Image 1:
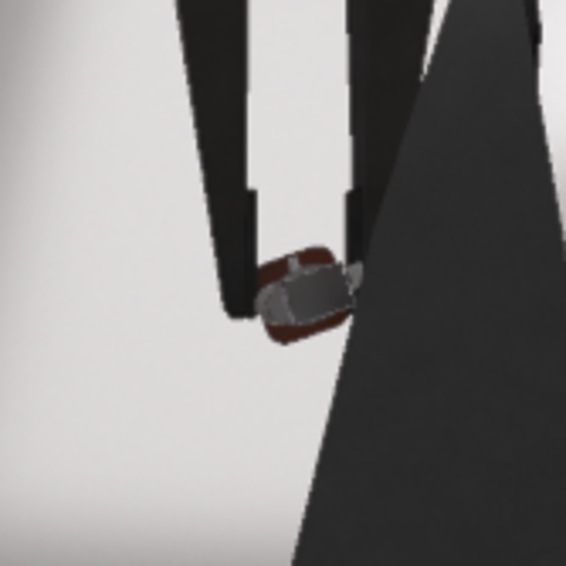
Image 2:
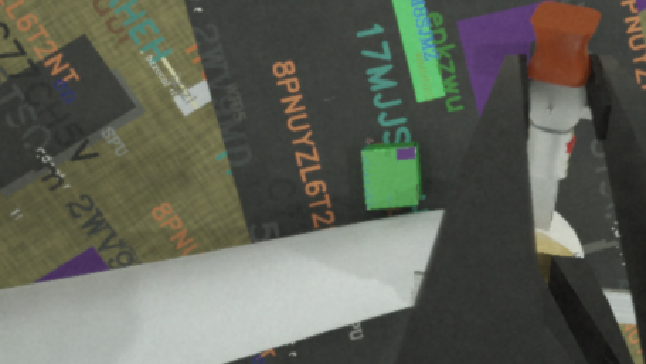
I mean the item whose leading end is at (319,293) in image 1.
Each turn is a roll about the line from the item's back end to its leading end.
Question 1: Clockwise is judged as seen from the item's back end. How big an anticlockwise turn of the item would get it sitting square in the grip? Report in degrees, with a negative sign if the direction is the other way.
17
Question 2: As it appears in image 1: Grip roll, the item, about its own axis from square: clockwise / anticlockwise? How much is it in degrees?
Anticlockwise, 17°
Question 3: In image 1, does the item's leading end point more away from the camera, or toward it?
Toward
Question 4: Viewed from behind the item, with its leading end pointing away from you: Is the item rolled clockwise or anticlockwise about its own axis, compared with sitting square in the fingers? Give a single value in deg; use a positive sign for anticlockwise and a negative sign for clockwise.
-17
